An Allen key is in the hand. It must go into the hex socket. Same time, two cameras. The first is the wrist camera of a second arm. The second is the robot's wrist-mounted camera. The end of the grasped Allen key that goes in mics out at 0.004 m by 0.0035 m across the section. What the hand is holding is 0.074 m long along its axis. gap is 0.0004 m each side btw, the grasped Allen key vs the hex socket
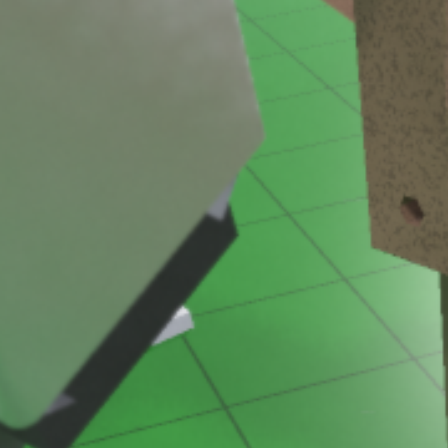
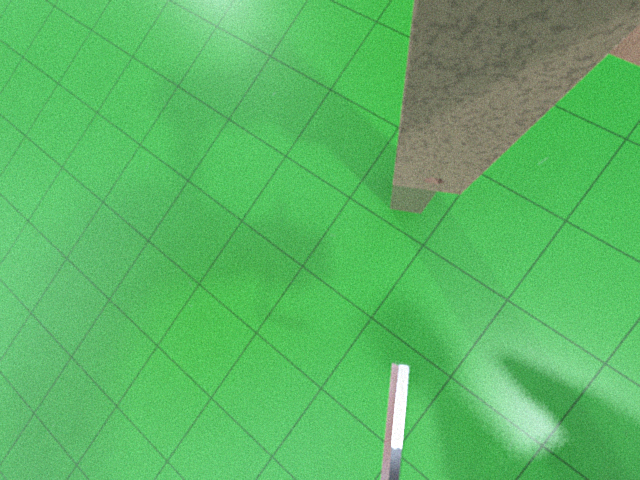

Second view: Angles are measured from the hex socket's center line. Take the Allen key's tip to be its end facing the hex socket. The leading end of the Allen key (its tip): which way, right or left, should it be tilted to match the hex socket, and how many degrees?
Right, 5°

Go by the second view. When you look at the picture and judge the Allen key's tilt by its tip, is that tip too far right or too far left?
The tip is too far left.

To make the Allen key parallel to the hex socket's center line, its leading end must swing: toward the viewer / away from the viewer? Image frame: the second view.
Toward

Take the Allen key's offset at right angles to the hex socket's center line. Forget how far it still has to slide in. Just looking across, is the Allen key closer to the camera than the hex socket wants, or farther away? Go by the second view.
closer

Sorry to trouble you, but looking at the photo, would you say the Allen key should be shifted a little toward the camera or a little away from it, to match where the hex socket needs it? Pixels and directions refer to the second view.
away
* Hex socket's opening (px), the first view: [411, 211]
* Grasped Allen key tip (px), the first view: [184, 318]
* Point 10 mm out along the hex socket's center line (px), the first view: [360, 236]
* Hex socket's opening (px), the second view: [433, 180]
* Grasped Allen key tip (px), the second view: [401, 363]
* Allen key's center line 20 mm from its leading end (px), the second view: [391, 465]
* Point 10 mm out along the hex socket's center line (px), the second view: [425, 224]
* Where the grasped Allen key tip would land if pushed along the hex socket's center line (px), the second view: [435, 179]
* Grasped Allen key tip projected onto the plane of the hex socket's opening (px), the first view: [412, 205]
